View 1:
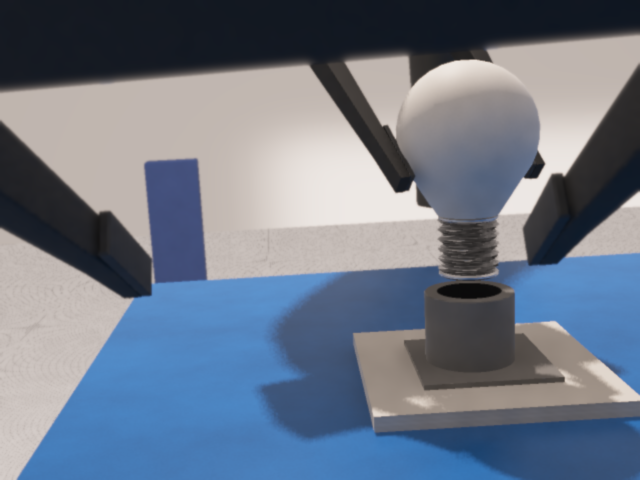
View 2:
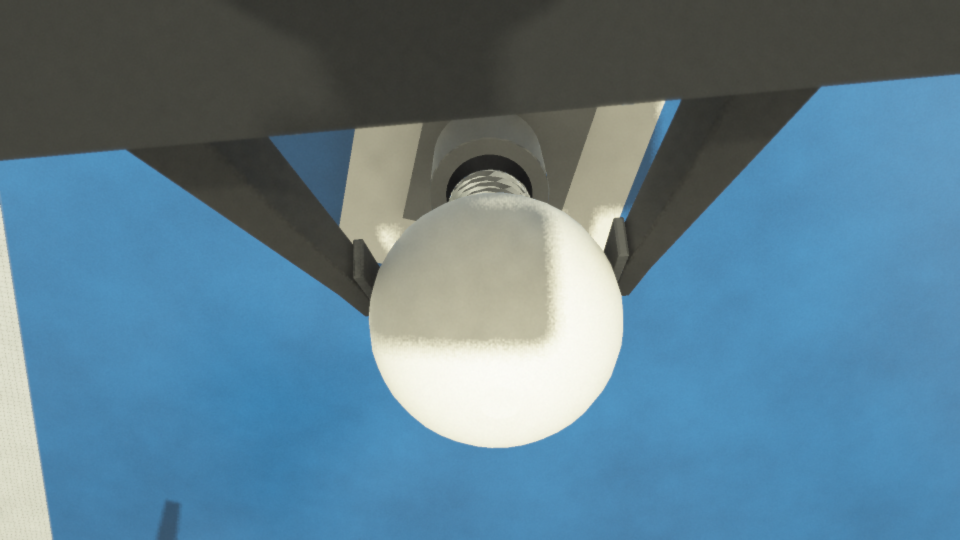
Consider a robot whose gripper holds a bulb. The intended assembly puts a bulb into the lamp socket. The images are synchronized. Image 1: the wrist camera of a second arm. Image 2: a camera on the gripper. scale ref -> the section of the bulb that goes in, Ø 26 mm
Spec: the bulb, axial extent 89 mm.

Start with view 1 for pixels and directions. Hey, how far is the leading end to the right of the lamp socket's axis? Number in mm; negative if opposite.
0.0
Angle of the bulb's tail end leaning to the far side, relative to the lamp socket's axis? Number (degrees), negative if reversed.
0
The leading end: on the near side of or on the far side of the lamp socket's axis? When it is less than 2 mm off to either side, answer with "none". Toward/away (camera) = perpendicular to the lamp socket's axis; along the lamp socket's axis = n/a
none
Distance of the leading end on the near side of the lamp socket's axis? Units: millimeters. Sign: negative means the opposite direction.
0.5
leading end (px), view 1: (468, 274)
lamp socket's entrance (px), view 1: (469, 290)
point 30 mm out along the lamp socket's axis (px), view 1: (467, 221)
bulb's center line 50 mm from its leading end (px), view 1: (467, 156)
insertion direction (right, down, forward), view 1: [0.05, 0.98, 0.19]
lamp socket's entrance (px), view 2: (489, 195)
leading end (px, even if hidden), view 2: (489, 206)
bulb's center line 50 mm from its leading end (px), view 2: (494, 295)
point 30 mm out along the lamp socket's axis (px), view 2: (491, 240)
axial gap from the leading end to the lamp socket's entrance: 7.3 mm
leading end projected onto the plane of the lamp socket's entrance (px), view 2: (488, 196)
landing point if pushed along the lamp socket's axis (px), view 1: (468, 290)
